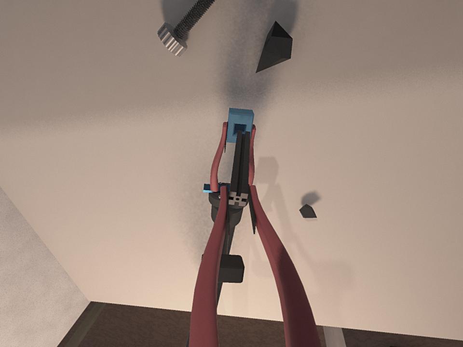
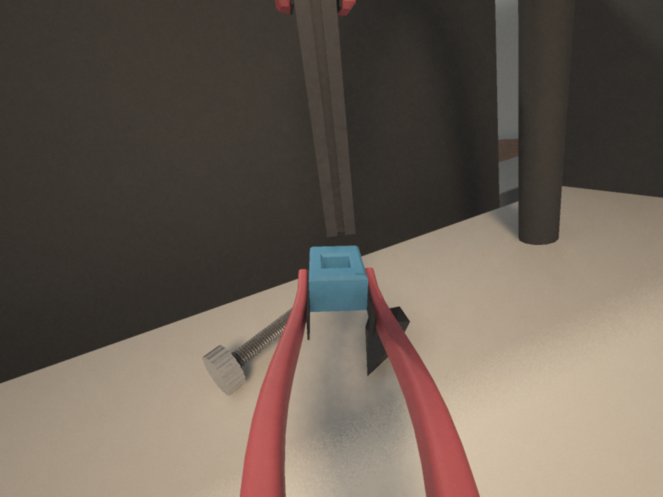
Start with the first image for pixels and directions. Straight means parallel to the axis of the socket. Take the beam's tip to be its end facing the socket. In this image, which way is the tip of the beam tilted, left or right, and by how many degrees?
Right, 8 degrees
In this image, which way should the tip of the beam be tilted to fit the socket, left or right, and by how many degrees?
Left, 8 degrees
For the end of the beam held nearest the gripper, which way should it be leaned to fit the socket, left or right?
right
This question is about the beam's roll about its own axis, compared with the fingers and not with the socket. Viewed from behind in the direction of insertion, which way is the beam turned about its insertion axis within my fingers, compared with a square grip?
Clockwise
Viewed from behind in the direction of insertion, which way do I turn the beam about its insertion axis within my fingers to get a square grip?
Anticlockwise
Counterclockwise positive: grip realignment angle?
+7°
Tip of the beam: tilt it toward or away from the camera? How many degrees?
Away, 4°
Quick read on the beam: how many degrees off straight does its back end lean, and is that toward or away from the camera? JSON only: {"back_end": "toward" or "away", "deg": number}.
{"back_end": "away", "deg": 4}
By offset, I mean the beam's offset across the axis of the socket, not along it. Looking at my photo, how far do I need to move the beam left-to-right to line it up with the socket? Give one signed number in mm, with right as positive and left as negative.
-2.0 mm
